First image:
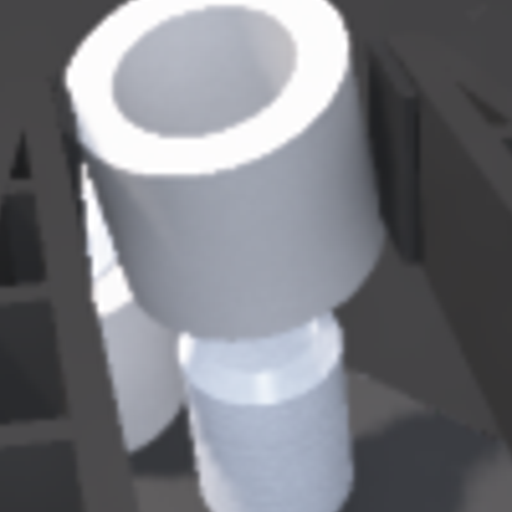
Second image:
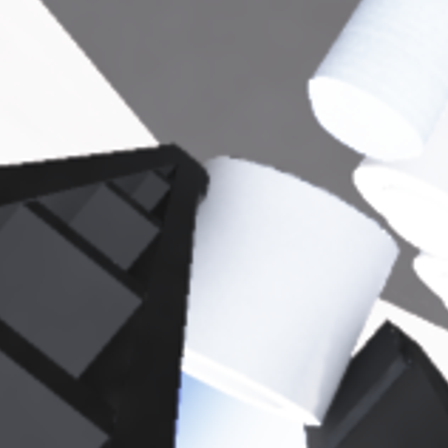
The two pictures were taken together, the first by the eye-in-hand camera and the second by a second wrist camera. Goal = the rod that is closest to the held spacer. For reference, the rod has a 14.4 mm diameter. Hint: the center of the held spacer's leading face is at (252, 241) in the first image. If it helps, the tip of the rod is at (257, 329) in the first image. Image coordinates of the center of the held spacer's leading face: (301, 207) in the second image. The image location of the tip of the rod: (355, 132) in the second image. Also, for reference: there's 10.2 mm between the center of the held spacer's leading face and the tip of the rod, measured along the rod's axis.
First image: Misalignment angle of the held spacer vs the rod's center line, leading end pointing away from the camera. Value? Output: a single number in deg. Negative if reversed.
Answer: +1
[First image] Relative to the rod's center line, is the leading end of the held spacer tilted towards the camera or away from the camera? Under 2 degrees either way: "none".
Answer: none
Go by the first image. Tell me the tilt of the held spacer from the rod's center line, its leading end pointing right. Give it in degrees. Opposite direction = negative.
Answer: +6
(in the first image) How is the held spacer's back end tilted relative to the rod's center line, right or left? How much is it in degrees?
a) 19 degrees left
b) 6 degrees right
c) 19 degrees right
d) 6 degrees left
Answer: d
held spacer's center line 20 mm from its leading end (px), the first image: (203, 72)
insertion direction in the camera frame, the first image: [0.18, 0.64, 0.74]
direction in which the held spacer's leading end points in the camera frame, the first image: [0.29, 0.61, 0.74]
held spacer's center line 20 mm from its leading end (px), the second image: (221, 376)
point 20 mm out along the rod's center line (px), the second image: (260, 285)
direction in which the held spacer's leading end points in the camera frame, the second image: [0.43, -0.87, 0.25]
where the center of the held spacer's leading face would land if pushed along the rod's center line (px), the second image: (349, 130)
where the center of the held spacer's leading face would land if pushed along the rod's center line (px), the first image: (262, 322)
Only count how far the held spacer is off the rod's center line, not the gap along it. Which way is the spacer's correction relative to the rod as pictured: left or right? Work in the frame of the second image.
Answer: Right
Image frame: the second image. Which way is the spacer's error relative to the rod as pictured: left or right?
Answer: Left
